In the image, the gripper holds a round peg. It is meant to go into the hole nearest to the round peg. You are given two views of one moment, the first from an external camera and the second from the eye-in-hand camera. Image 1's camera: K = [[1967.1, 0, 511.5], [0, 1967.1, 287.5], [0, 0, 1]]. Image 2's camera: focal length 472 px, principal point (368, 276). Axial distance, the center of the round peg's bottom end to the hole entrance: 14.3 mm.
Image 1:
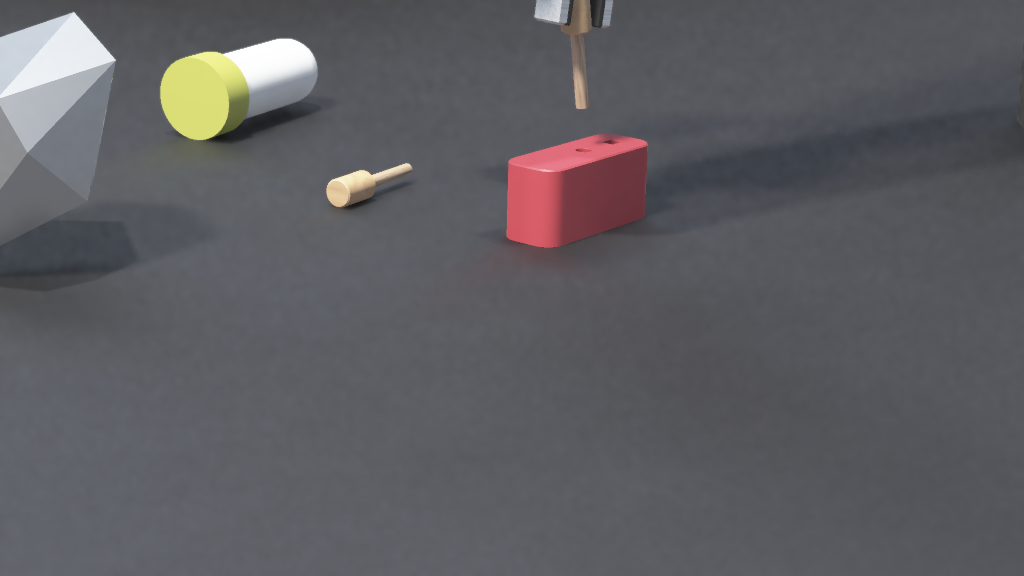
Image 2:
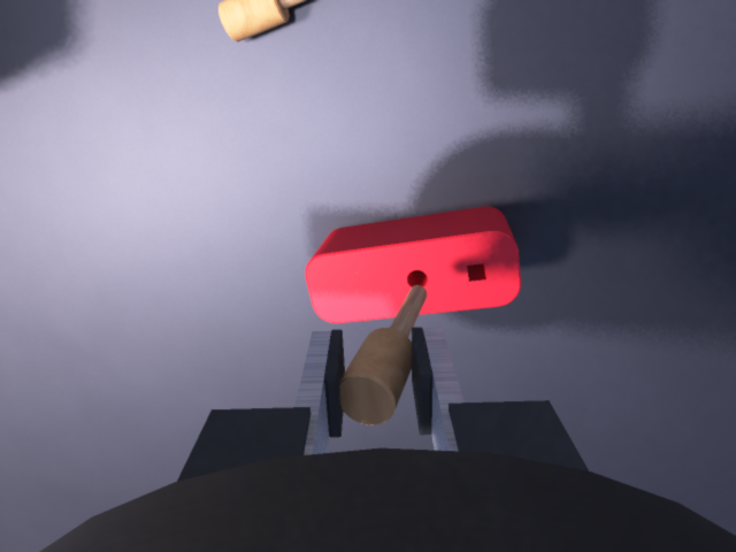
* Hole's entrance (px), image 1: (583, 150)
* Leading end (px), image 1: (582, 106)
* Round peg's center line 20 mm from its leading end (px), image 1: (578, 49)
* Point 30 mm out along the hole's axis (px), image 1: (586, 62)
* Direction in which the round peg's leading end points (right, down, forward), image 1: [0.09, 0.91, 0.40]
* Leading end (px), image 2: (418, 293)
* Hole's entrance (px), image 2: (417, 279)
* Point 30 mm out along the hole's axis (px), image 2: (409, 334)
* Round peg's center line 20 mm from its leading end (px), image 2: (398, 333)
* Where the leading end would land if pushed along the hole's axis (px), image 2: (421, 271)
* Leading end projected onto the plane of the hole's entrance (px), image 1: (580, 148)
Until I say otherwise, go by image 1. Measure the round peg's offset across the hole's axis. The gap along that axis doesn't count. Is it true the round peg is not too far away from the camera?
No
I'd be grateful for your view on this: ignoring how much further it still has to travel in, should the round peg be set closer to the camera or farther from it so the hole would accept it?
closer
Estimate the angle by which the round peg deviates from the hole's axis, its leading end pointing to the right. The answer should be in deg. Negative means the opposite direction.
6
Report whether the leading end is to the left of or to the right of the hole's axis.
Left
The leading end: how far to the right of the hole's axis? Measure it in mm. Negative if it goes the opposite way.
-1
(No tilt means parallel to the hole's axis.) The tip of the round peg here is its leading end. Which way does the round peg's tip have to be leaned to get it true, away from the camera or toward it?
Toward
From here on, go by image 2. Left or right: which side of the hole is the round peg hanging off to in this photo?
right
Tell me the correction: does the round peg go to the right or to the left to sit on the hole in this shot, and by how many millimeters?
To the left, 1 millimeter
